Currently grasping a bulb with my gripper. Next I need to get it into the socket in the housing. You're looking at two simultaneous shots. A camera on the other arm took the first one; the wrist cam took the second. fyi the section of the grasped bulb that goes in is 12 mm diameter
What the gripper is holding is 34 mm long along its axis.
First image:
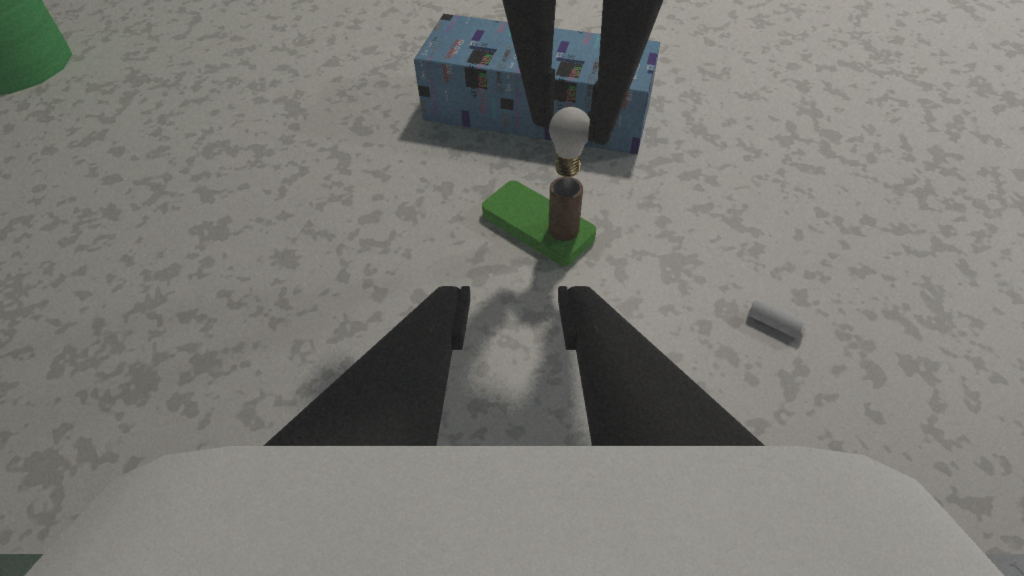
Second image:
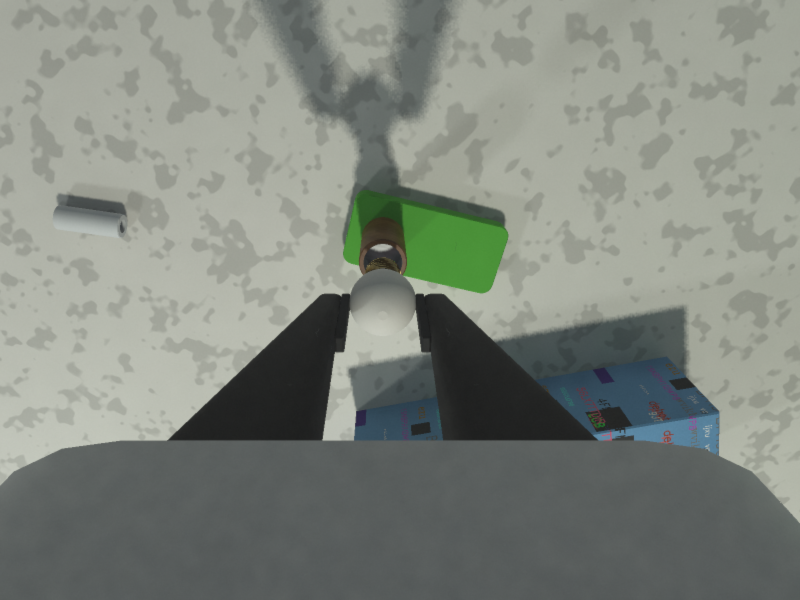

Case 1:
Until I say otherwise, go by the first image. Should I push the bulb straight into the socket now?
Yes. It's lined up and straight, so push it straight in.
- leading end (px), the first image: x=567, y=169
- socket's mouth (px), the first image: x=566, y=187
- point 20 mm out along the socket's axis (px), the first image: x=568, y=156
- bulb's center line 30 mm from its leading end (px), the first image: x=570, y=119
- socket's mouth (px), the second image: x=382, y=262
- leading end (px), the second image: x=382, y=273
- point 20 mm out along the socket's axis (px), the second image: x=382, y=283
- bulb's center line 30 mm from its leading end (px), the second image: x=382, y=309
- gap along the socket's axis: 11.6 mm
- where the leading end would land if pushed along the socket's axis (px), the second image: x=382, y=262
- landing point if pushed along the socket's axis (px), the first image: x=566, y=187
